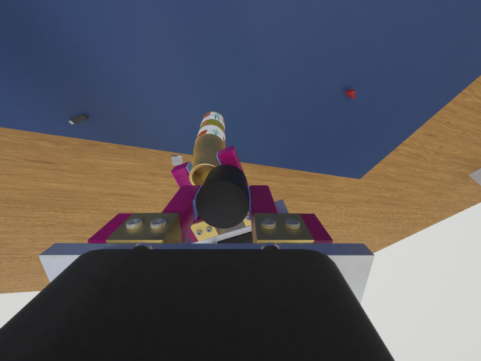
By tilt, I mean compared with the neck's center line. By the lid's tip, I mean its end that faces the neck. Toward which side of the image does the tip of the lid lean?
Right
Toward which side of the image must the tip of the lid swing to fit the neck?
Left
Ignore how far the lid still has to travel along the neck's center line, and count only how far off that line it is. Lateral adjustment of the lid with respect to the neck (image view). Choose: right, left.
Left
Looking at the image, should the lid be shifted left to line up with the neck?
Yes
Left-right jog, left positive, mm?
13.5 mm
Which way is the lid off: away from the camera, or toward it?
away
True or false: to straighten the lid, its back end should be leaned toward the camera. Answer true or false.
false
